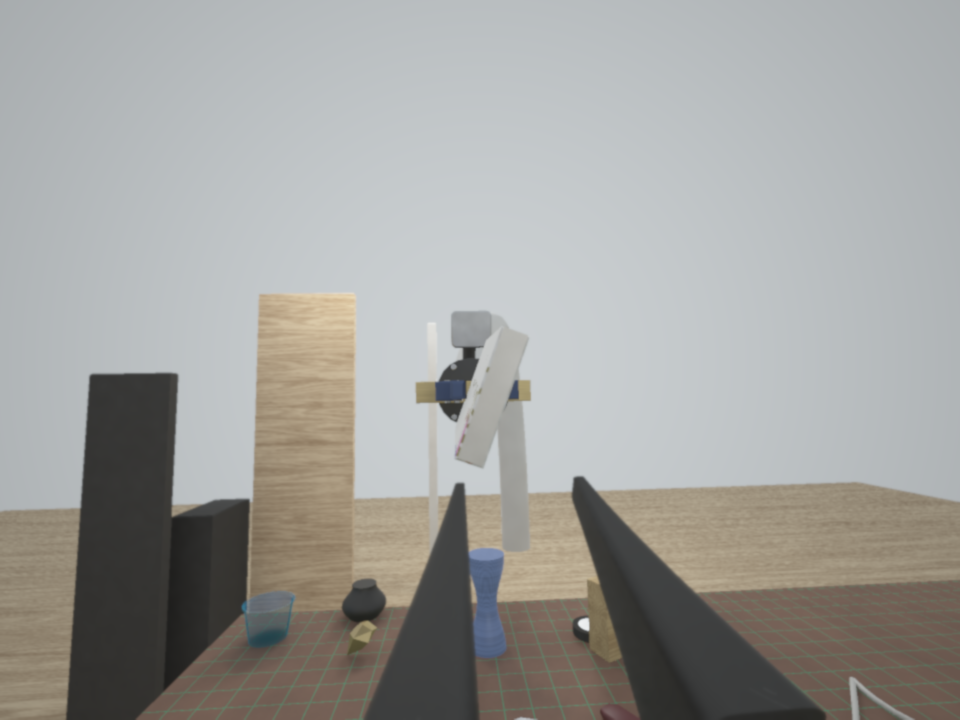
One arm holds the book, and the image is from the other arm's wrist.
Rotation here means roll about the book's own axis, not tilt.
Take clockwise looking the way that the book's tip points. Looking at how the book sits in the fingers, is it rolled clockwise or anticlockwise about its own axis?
Anticlockwise

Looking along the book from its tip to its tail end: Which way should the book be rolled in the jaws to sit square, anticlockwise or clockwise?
Anticlockwise

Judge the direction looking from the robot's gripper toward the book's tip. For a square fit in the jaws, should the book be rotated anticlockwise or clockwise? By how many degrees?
20 deg clockwise

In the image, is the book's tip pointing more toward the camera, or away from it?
Toward
